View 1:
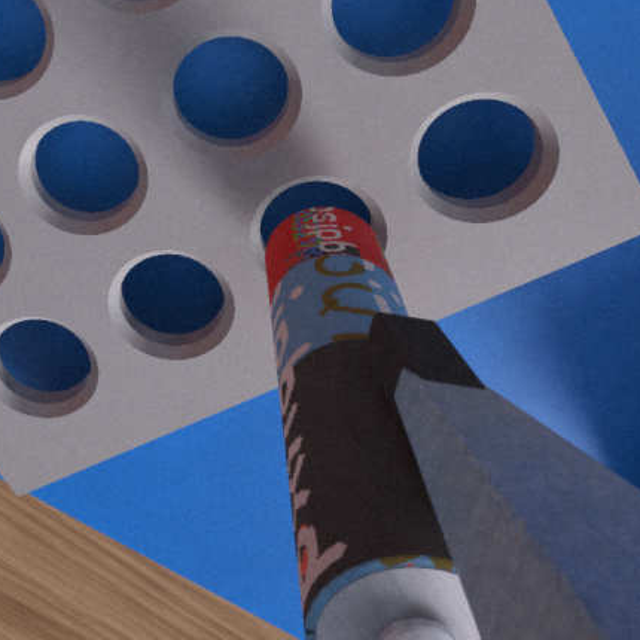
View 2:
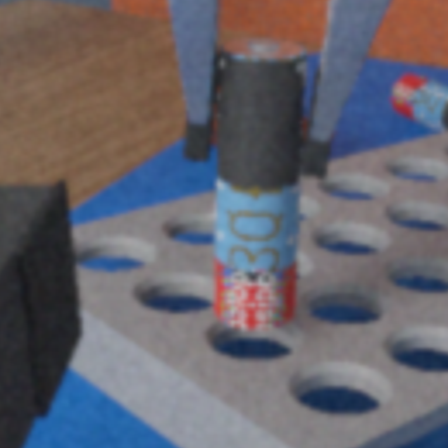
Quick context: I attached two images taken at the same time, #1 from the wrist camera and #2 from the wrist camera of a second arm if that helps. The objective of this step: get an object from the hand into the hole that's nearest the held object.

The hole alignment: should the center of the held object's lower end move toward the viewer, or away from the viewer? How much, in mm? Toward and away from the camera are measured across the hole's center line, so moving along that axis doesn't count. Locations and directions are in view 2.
0.0 mm
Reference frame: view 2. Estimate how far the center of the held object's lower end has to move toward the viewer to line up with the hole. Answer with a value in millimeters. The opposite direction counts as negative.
0.0
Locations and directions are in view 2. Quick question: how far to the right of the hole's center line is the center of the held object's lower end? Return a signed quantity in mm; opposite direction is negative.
0.0
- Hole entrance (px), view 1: x=317, y=237
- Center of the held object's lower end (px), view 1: x=322, y=257
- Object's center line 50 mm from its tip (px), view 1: x=376, y=476
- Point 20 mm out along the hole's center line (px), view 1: x=332, y=297
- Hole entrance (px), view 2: x=254, y=336
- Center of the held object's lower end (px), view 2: x=254, y=311
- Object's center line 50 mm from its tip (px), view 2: x=260, y=128
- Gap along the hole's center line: 7.3 mm
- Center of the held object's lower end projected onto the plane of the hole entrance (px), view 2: x=254, y=336
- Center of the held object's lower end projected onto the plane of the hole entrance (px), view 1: x=317, y=237
